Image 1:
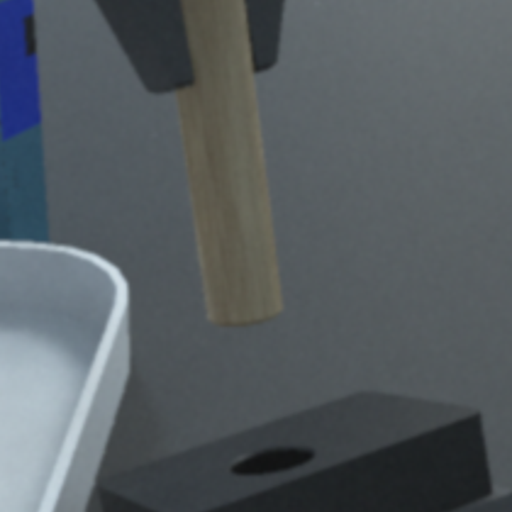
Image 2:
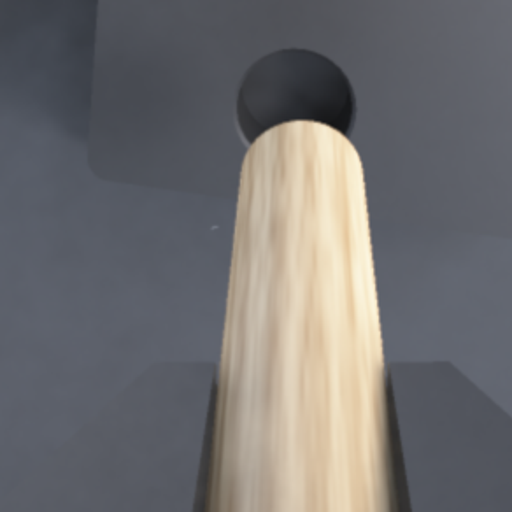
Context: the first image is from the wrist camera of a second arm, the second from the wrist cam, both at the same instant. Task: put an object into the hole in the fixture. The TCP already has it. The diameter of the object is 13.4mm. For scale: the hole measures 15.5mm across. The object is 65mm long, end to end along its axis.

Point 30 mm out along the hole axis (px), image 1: (239, 301)
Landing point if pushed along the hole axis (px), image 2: (301, 107)
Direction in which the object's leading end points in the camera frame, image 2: [0.00, -0.54, 0.84]
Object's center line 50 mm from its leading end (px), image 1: (207, 31)
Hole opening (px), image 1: (271, 460)
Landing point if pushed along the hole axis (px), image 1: (273, 458)
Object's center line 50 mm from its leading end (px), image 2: (302, 465)
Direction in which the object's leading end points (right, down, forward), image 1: [0.17, 0.95, 0.28]
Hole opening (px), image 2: (294, 110)
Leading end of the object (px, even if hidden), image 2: (301, 174)
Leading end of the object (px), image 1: (245, 318)

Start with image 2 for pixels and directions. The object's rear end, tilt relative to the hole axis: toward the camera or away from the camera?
Away
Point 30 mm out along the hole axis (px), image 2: (293, 188)

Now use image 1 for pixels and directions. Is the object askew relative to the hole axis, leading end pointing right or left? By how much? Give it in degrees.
Left, 3 deg

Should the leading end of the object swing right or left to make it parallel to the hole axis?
Right

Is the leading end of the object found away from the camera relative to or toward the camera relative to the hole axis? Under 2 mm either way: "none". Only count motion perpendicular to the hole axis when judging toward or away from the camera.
none

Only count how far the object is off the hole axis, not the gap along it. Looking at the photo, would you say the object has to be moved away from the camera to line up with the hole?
No
